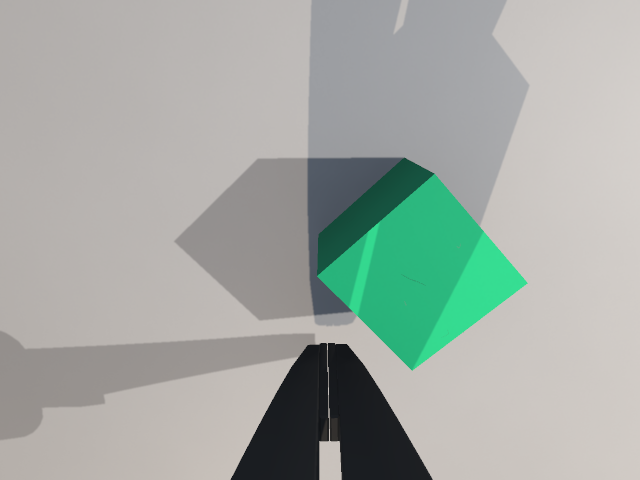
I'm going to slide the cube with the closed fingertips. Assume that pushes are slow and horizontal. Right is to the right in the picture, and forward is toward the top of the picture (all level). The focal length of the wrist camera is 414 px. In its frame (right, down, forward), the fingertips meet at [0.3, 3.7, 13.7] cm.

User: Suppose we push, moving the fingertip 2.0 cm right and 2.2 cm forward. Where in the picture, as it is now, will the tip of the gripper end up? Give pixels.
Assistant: [390, 291]

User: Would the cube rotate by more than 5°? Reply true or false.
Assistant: true

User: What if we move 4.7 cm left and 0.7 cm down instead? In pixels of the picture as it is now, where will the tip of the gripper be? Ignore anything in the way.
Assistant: [191, 340]

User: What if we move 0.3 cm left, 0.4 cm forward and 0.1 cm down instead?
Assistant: [319, 339]

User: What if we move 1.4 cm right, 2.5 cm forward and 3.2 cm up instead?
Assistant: [390, 334]
